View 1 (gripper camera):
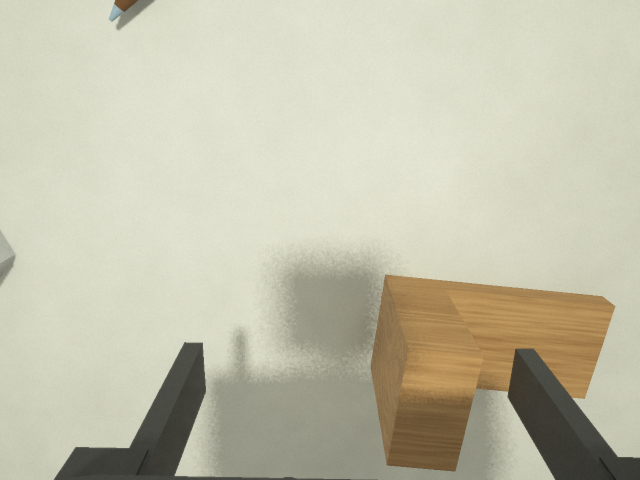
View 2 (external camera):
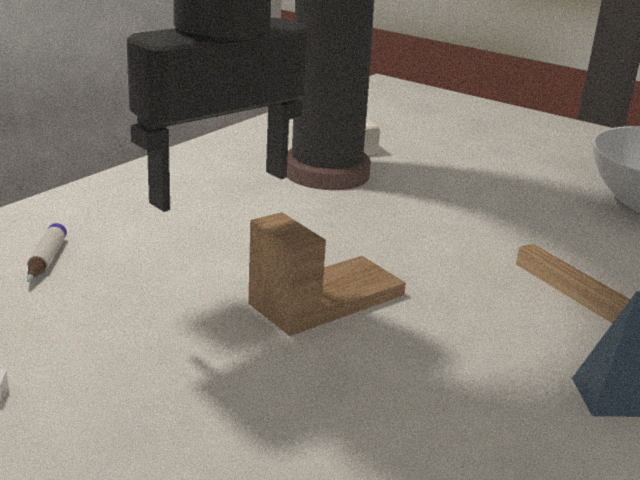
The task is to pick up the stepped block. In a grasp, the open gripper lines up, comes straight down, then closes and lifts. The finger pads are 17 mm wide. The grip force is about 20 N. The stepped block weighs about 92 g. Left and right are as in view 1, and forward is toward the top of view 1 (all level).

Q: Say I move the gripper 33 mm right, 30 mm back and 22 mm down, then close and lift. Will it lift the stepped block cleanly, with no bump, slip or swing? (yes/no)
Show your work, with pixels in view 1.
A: Open fingertips: [315, 401] and [568, 406]
Their height above the table: 72 mm
Way in: clear.
Between the pads: nothing. They close 3 mm short of it.
Answer: no

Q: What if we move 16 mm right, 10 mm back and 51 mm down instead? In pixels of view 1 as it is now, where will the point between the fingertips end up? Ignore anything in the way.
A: [386, 317]

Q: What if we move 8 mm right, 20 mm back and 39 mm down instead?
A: [368, 355]

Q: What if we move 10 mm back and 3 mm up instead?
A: [357, 400]

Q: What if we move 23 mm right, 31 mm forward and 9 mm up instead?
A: [447, 288]

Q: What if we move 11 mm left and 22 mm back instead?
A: [322, 425]

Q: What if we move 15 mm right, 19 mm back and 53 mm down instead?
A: [382, 336]

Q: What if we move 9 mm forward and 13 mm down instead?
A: [355, 323]
